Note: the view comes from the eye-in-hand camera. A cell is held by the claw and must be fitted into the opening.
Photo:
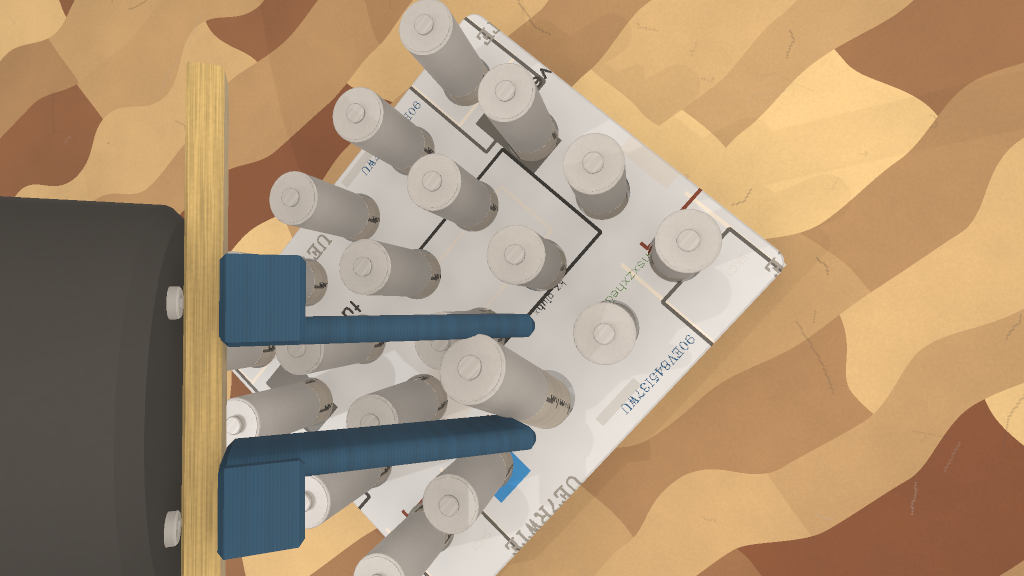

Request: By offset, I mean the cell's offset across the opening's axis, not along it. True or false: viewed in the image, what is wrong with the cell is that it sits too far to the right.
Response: True
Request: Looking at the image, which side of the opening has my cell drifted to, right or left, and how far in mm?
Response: Right, 1.1 mm
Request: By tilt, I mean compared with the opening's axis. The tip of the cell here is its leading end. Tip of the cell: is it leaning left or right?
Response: Right.
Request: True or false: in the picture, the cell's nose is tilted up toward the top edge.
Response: False
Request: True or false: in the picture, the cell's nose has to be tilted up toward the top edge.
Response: True
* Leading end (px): (546, 402)
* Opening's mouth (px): (548, 396)
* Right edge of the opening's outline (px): (574, 398)
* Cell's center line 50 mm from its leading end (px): (471, 368)
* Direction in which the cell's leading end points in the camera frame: [0.35, 0.32, 0.88]
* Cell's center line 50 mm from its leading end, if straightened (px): (503, 450)
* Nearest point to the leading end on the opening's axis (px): (542, 402)
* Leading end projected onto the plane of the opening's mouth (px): (551, 396)
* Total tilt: 19°
